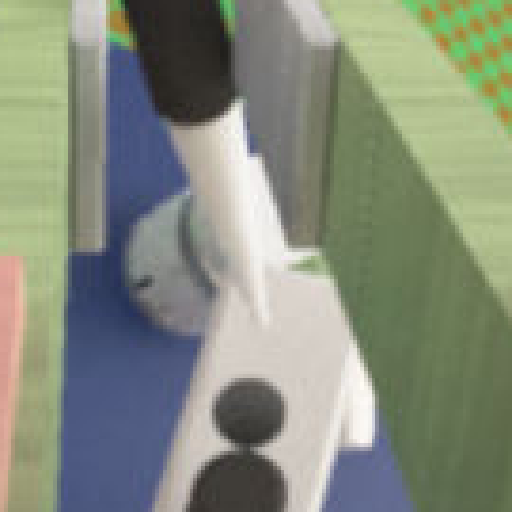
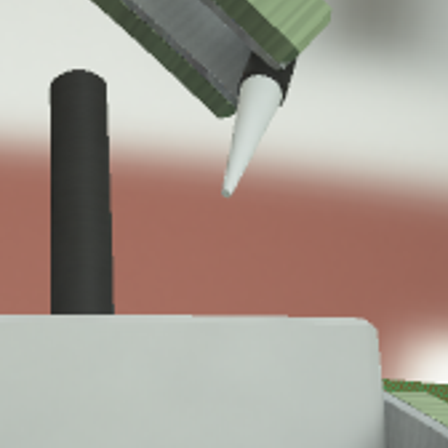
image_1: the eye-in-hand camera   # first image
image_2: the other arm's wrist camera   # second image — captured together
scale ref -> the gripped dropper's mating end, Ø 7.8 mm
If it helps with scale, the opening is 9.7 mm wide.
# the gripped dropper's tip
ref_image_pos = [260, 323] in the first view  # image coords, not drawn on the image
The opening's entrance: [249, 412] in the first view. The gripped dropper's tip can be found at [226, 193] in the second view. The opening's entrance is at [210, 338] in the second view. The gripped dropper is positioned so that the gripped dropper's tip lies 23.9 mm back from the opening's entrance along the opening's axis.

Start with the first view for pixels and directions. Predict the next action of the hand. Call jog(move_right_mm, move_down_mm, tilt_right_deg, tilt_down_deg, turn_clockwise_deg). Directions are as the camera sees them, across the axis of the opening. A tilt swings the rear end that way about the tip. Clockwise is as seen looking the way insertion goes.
jog(0.6, 4.9, 14, 28, 0)
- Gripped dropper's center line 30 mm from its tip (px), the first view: [202, 112]
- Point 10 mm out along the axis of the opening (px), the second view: [206, 272]
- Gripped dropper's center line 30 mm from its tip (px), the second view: [260, 96]
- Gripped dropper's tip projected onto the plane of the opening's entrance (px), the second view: [237, 342]
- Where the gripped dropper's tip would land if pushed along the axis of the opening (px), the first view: [242, 377]

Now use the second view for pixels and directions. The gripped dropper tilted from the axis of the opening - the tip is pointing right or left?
Left

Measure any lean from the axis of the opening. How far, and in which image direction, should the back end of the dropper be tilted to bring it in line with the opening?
15.7° to the left
